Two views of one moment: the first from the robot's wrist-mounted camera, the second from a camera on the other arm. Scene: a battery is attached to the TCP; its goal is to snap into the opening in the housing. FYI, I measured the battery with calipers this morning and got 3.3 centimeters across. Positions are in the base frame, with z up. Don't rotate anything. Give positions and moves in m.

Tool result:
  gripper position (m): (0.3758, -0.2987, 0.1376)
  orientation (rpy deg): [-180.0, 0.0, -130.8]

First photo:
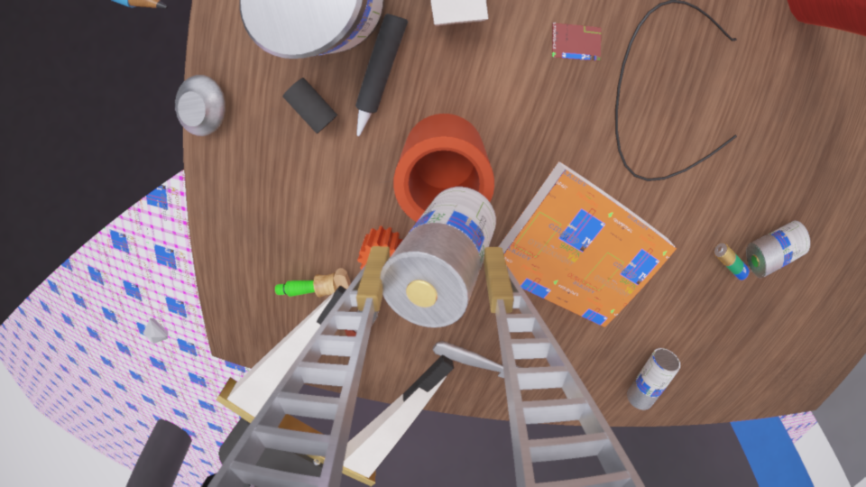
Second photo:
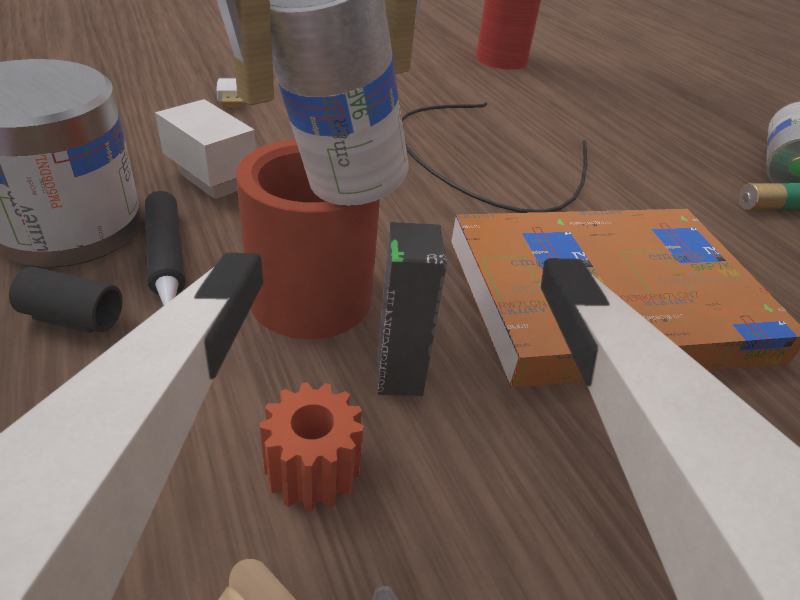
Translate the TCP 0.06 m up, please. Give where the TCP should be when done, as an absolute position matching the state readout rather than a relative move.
(0.3758, -0.2987, 0.1976)
